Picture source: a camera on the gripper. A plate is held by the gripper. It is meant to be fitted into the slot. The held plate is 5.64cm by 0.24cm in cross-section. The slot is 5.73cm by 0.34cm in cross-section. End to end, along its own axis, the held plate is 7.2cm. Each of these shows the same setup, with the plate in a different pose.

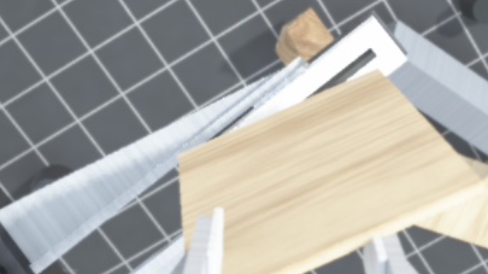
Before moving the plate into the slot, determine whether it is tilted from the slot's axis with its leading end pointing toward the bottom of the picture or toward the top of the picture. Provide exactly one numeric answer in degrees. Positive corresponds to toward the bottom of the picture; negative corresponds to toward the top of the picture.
-11
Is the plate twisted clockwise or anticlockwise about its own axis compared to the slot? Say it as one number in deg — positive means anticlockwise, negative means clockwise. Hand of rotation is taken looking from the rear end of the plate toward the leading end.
-16
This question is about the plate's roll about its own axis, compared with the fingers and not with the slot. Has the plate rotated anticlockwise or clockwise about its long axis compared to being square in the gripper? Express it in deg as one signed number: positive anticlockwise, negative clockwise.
23
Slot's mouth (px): [295, 112]
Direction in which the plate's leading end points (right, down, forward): [-0.12, -0.21, 0.97]

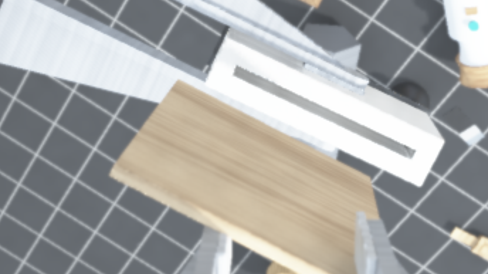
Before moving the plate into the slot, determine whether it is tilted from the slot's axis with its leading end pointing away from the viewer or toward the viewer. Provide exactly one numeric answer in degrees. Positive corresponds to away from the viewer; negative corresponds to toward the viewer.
1
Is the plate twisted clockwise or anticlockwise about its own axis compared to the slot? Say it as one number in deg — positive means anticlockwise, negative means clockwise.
-2
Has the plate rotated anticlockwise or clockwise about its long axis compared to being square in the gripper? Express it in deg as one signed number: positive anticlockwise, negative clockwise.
-26
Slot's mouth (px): [324, 113]
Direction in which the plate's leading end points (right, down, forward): [0.06, -0.13, 0.99]

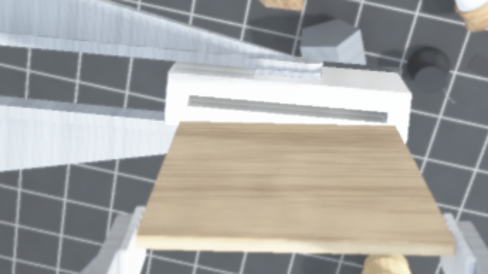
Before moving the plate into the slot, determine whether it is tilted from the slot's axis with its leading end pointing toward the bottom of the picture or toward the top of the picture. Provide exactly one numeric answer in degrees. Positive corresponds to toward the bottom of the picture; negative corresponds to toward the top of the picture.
-2
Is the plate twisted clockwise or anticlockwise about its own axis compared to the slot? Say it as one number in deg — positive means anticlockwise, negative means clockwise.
3
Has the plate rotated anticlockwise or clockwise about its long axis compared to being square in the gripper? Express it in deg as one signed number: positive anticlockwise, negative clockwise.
0
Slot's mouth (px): [286, 109]
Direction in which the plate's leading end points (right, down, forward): [0.01, -0.15, 0.99]

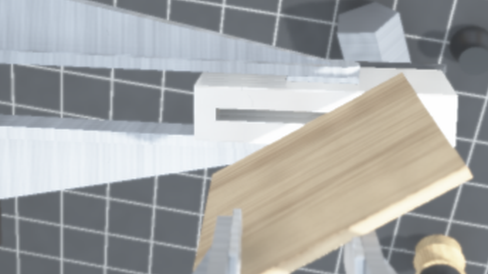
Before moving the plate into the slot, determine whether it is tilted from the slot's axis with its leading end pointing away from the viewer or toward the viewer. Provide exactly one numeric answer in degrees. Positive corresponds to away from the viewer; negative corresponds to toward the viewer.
0
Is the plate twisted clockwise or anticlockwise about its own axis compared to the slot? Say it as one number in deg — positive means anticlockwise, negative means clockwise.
31
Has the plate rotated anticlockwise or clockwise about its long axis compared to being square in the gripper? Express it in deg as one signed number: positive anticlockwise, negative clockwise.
31
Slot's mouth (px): [323, 118]
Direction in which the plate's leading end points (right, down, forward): [0.01, -0.15, 0.99]

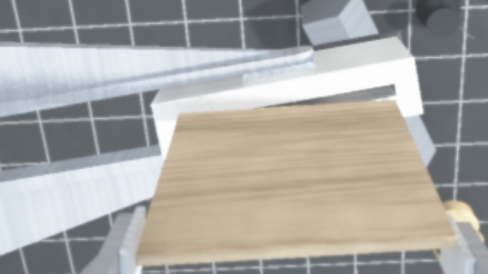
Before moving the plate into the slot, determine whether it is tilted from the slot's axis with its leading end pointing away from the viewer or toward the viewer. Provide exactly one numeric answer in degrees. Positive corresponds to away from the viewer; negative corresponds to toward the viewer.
-4
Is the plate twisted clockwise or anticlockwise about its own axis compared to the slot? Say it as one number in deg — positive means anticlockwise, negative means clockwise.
-7
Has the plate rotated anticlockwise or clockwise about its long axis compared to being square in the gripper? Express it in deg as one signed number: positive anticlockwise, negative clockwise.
5
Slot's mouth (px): [286, 109]
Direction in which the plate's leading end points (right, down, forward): [0.01, -0.22, 0.97]

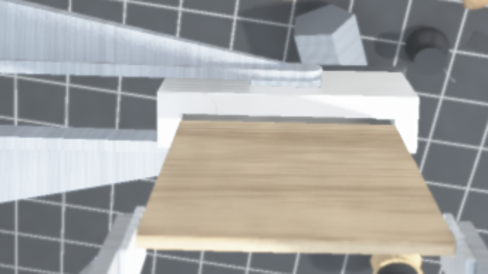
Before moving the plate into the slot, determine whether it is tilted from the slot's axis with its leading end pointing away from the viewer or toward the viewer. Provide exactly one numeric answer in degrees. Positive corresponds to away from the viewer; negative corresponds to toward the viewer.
0
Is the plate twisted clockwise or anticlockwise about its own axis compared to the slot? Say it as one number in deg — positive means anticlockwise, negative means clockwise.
0
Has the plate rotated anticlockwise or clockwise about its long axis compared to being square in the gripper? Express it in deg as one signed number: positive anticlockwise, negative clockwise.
0
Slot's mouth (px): [287, 122]
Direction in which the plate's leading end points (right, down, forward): [0.01, -0.15, 0.99]

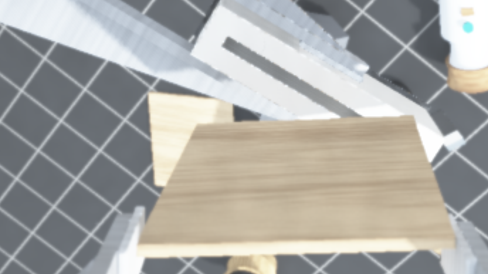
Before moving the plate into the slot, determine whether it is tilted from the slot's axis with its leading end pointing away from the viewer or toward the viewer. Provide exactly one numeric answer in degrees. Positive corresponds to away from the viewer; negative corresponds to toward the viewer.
0
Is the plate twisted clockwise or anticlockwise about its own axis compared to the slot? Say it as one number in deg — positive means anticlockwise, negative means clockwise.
35
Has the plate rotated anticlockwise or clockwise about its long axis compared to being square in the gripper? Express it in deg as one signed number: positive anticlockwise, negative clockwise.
5
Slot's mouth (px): [318, 97]
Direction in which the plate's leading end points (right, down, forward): [0.08, -0.17, 0.98]

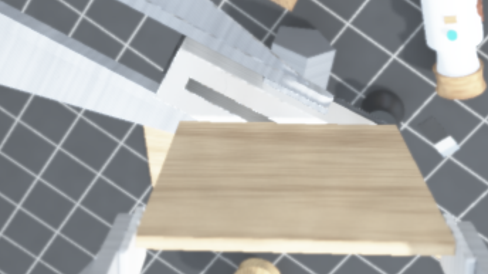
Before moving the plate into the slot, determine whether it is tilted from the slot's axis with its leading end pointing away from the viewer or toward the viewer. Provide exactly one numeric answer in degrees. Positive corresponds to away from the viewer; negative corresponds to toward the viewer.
0
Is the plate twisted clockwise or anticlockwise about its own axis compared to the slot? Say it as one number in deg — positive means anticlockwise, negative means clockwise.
27
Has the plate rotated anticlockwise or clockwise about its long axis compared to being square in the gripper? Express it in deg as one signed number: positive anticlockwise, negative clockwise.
0
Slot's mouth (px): [283, 132]
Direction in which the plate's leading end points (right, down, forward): [0.01, -0.15, 0.99]
